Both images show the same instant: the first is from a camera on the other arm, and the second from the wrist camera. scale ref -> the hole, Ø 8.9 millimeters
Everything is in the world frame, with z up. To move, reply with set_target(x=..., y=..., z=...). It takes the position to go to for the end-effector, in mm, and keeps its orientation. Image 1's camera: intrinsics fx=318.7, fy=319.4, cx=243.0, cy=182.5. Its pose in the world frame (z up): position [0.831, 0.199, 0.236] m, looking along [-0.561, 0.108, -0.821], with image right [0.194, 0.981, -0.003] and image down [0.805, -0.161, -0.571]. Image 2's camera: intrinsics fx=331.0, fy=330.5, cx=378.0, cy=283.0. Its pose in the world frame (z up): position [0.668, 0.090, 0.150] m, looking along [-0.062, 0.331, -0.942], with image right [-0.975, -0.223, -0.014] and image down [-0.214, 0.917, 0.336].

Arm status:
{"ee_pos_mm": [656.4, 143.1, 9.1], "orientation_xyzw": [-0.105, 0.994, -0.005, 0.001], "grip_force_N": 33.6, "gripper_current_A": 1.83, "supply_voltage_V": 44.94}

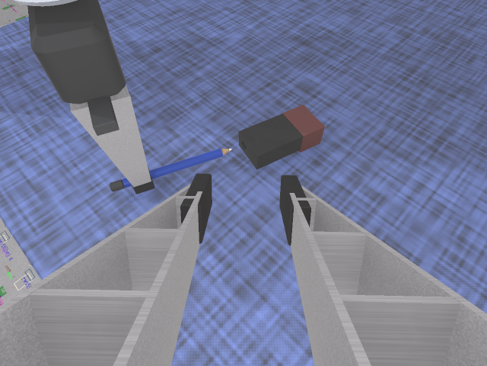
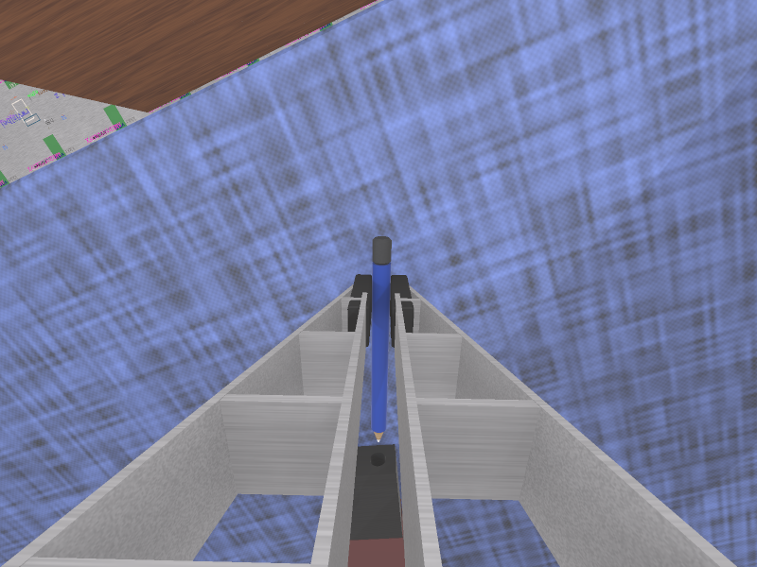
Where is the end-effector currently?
[656.4, 143.1, 9.1]

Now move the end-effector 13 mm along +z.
set_target(x=656.4, y=143.1, z=22.1)
